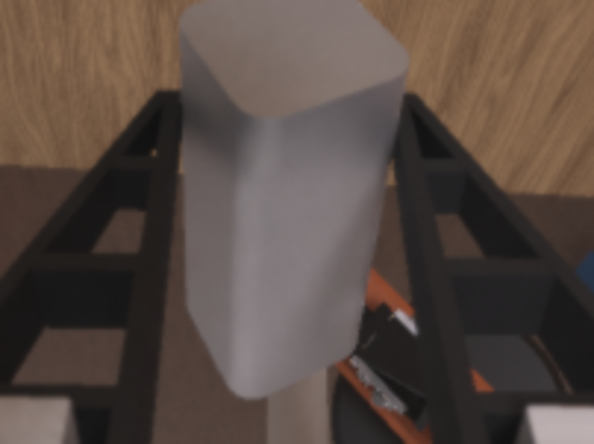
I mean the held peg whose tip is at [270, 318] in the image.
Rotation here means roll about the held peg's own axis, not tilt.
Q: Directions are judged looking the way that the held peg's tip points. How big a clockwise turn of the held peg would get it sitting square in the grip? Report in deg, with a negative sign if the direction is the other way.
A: 28.2
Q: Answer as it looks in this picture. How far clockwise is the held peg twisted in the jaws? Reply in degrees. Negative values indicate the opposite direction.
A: -28.2
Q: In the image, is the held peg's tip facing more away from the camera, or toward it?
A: away
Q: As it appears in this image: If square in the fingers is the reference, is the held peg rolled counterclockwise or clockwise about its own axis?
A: counterclockwise
